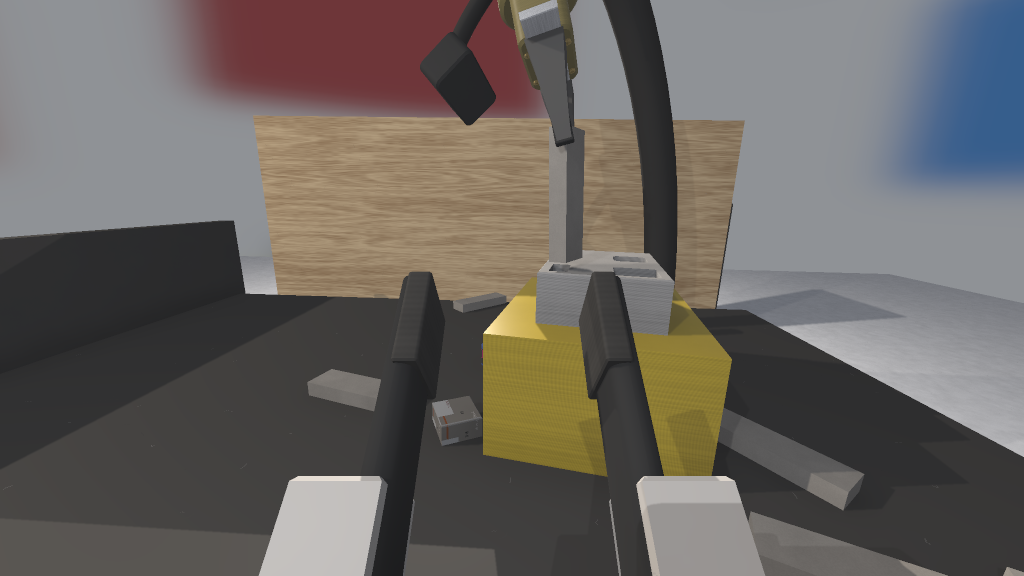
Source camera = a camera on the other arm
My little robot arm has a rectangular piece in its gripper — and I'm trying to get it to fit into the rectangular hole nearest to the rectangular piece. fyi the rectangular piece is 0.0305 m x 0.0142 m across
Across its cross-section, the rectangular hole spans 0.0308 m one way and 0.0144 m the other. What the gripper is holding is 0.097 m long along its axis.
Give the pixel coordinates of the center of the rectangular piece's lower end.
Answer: (566, 259)
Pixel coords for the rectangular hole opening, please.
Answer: (560, 267)
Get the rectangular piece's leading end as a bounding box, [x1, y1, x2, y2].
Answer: [548, 256, 582, 263]
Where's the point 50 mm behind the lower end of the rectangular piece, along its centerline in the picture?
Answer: (566, 194)
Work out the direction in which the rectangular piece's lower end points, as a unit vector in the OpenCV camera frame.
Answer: [0.02, 0.97, 0.22]
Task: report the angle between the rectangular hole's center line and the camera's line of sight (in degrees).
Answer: 79 deg
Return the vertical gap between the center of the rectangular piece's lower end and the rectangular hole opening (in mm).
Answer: 6.4 mm
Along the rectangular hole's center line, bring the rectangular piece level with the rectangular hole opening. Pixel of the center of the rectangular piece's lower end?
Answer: (565, 267)
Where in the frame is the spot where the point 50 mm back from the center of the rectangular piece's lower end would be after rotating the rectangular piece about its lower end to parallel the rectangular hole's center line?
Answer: (569, 194)
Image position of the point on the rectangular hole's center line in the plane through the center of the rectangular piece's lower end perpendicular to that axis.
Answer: (560, 259)
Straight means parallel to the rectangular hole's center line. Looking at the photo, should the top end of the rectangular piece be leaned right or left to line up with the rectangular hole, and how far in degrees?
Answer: Right, 3°
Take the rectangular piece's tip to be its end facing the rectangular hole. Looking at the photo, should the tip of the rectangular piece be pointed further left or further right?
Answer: It should be pointed further left.
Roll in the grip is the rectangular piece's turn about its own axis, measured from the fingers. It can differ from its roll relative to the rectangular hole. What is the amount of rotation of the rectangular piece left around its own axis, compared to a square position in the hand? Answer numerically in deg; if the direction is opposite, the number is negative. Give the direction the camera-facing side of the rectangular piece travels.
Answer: 20
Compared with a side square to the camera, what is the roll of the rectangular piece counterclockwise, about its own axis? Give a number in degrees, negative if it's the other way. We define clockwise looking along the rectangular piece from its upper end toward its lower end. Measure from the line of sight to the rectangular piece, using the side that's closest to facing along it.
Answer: -26
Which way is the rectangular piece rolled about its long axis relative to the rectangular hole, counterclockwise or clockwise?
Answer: clockwise
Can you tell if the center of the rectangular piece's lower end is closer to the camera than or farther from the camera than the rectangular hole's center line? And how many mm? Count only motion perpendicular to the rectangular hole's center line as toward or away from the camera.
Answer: Hard to tell from this view: probably between 5.0 mm closer and 13.0 mm farther. I'd look again from closer, or from another side.
